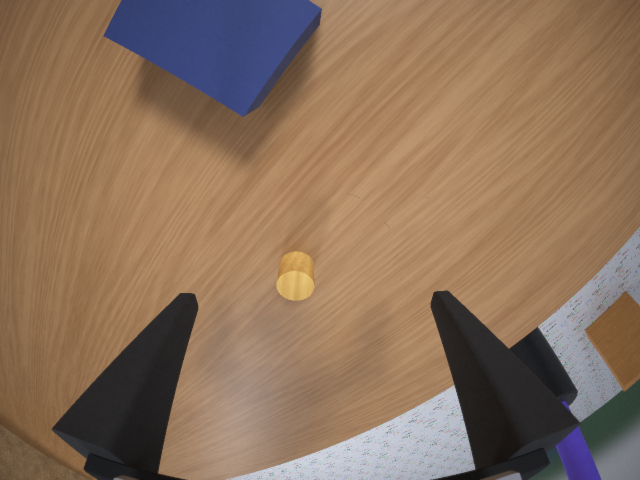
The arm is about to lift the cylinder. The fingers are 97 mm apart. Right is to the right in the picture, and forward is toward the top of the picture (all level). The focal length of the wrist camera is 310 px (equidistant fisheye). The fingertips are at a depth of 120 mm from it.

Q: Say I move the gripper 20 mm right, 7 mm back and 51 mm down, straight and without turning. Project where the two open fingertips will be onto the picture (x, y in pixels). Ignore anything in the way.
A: [261, 249] and [433, 247]

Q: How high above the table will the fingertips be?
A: 20 mm

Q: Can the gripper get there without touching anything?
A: Yes

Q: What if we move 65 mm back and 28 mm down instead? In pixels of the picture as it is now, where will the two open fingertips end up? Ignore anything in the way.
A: [235, 349] and [394, 348]

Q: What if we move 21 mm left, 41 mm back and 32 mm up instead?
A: [161, 409] and [380, 419]

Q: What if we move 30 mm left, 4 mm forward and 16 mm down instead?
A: [149, 269] and [357, 270]

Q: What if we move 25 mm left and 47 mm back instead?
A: [176, 364] and [361, 370]
